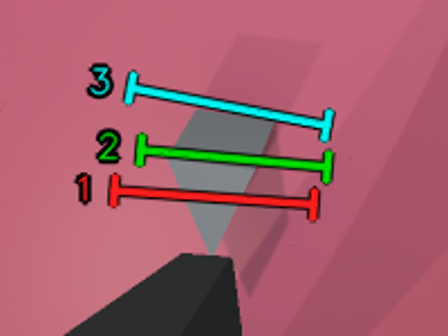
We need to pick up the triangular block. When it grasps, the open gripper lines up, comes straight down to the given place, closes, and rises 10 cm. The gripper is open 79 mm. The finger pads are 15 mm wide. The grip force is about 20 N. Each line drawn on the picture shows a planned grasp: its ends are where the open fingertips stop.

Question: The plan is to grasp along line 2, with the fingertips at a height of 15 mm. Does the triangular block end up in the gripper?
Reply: Yes
